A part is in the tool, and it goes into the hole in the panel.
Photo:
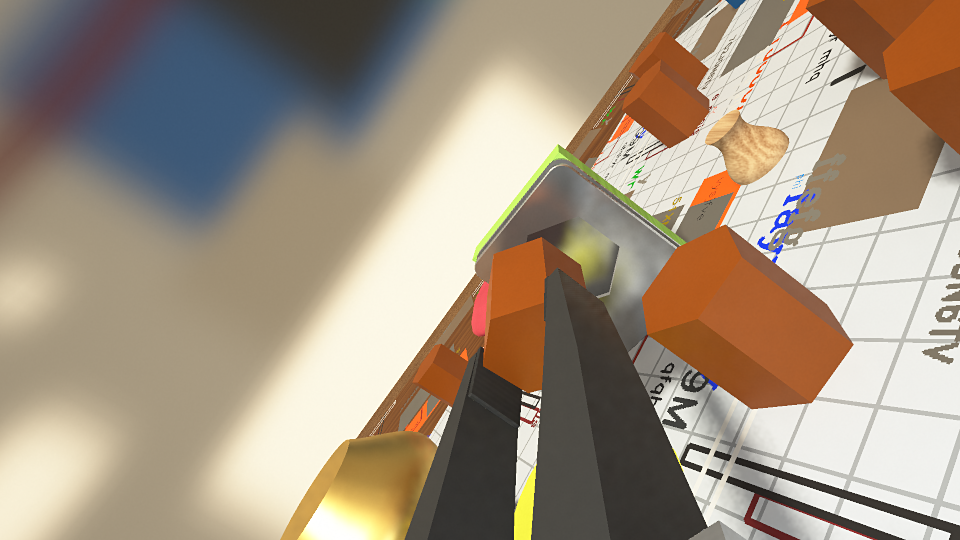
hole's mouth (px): (569, 265)
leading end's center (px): (532, 280)
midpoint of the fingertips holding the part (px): (533, 329)
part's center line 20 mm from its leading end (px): (535, 313)
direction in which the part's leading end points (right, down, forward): [0.05, -0.52, 0.85]
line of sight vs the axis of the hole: 25 degrees
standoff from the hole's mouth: 20.6 mm
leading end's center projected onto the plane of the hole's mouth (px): (534, 257)

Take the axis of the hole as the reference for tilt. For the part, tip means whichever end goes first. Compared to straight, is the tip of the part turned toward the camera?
Yes

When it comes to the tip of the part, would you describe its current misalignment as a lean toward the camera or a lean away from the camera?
Toward

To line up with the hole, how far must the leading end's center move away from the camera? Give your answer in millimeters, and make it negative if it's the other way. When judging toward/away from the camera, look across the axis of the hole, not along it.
3.8

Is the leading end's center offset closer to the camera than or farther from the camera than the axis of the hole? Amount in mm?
3.8 mm closer

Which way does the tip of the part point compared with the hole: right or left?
Left

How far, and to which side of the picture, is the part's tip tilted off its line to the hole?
3° to the left
